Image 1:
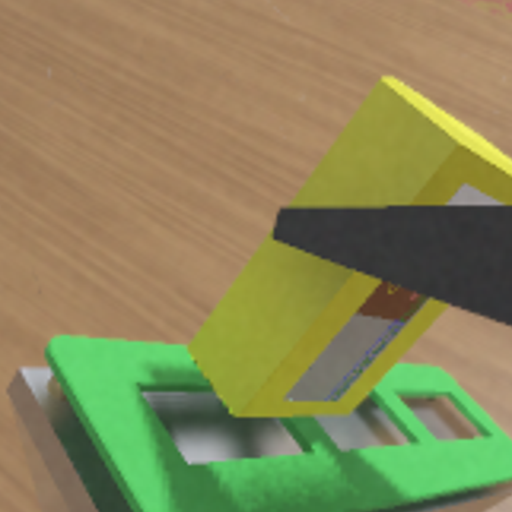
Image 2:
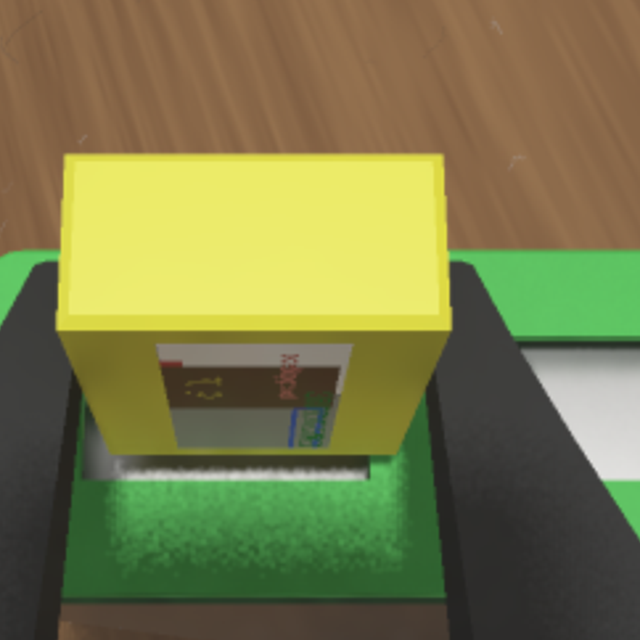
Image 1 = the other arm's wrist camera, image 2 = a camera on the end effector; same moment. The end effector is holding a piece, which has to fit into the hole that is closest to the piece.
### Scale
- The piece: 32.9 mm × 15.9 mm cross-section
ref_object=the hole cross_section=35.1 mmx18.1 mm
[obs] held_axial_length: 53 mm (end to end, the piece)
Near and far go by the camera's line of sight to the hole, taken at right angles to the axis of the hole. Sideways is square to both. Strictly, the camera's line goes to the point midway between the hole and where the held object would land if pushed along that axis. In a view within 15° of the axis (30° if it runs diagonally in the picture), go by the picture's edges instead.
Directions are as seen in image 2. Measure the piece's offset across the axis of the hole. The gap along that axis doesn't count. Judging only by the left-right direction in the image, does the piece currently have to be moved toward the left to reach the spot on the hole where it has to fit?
Yes
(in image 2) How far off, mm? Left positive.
-3 mm
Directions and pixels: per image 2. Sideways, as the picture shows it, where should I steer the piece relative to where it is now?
Further left
